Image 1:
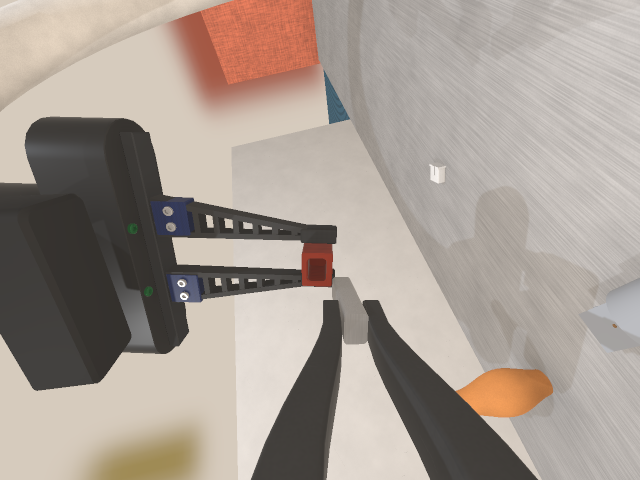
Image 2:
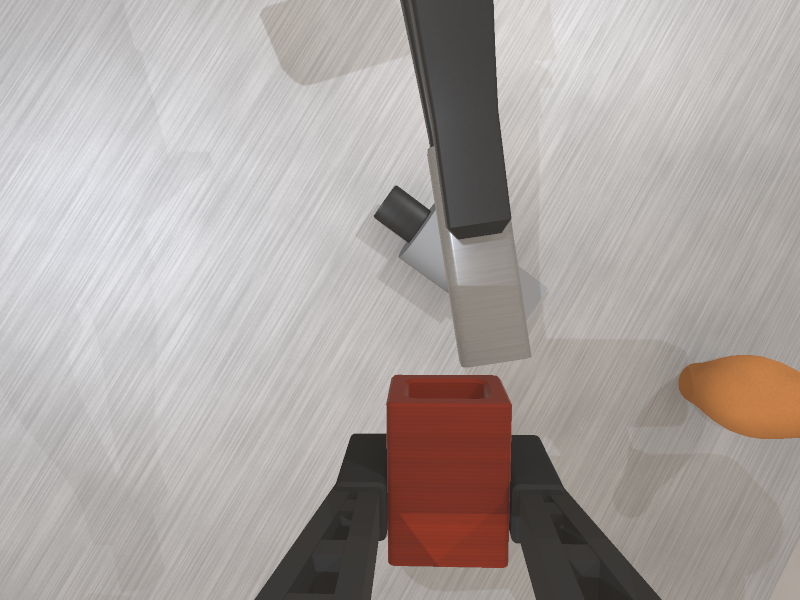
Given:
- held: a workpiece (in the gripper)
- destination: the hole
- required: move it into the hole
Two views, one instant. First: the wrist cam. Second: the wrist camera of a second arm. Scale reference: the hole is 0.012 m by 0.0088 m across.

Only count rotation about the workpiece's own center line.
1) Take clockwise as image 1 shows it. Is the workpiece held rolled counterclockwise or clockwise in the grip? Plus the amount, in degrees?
0°
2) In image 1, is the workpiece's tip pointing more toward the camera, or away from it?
Away
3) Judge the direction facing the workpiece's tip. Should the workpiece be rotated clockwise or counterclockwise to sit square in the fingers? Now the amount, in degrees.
0°
